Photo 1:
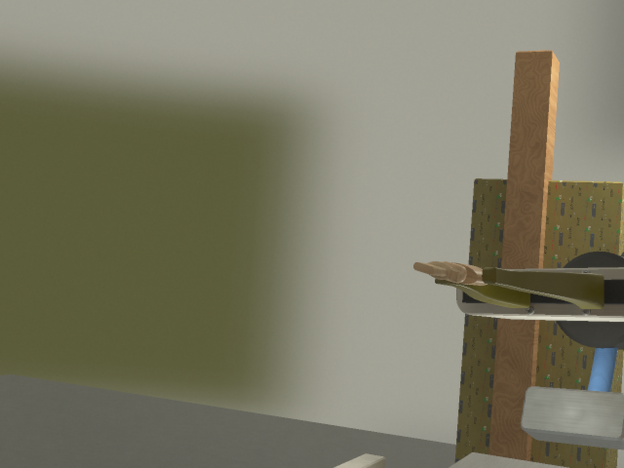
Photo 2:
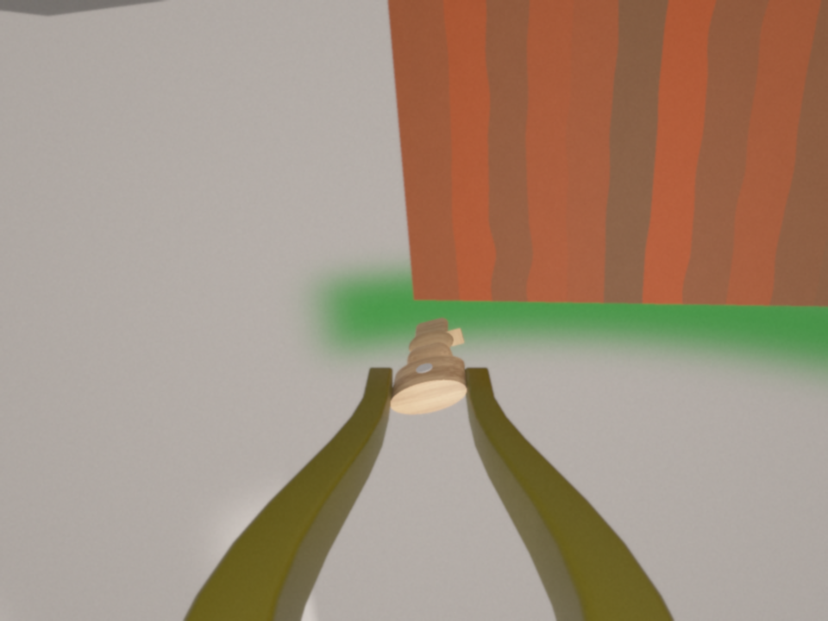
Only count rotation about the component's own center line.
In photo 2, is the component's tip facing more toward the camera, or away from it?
away
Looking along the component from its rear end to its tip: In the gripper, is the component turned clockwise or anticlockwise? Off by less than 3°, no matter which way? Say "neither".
anticlockwise
